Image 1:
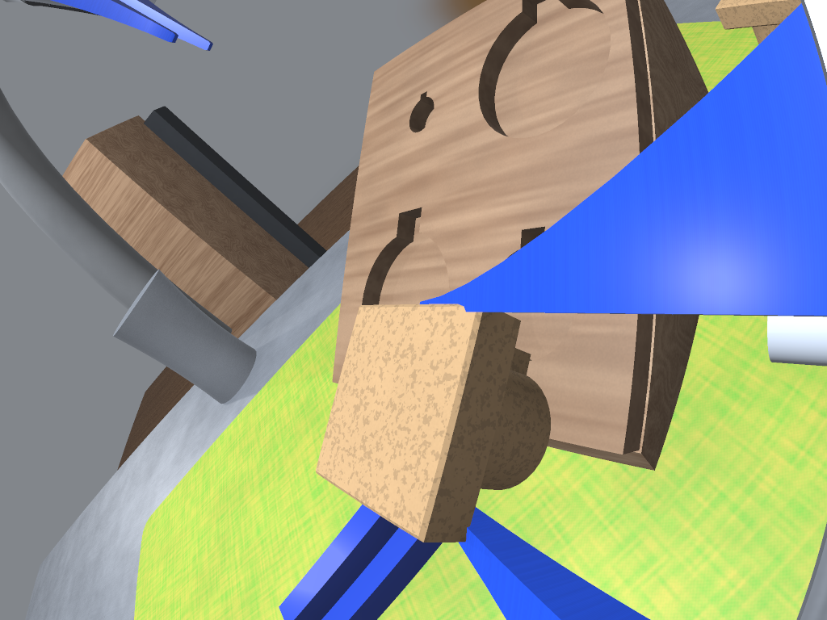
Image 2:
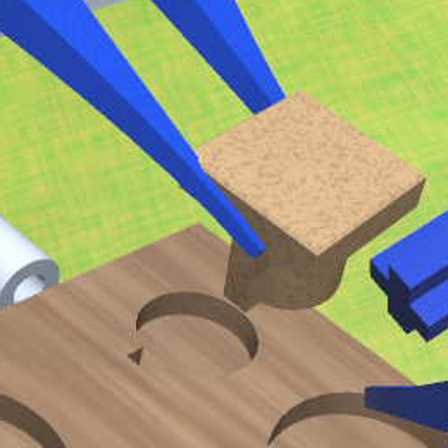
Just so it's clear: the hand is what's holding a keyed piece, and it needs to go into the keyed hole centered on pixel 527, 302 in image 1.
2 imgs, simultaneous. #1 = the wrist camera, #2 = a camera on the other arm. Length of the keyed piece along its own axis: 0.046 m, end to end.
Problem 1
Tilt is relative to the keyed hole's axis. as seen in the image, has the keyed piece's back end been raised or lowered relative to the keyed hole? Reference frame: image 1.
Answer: it's been raised.

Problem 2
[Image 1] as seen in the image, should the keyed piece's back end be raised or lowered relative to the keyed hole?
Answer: it should be lowered.

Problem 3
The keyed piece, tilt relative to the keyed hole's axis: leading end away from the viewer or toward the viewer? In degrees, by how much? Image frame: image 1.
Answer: 1 degree toward

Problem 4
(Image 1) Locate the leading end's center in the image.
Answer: (503, 430)

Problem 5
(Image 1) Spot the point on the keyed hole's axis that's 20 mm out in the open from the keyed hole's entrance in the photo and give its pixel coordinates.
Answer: (485, 293)

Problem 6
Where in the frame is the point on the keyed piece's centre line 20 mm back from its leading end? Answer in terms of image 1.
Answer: (457, 420)

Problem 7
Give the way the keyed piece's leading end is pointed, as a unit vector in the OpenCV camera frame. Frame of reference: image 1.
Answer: [0.76, 0.30, 0.57]

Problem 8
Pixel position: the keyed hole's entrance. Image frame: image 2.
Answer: (198, 332)

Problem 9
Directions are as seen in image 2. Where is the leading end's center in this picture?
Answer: (285, 269)

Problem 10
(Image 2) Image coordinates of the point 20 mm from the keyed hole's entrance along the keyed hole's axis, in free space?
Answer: (211, 283)

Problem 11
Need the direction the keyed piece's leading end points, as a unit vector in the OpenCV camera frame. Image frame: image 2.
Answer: [-0.20, 0.65, 0.73]

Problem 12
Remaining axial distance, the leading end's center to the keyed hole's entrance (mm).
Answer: 6.7 mm

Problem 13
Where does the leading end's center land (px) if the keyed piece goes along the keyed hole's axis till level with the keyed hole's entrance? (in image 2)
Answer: (280, 284)

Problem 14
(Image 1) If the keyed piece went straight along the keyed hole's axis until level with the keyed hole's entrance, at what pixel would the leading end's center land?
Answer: (516, 429)

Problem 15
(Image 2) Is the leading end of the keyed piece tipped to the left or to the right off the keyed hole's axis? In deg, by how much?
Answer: 4 degrees right
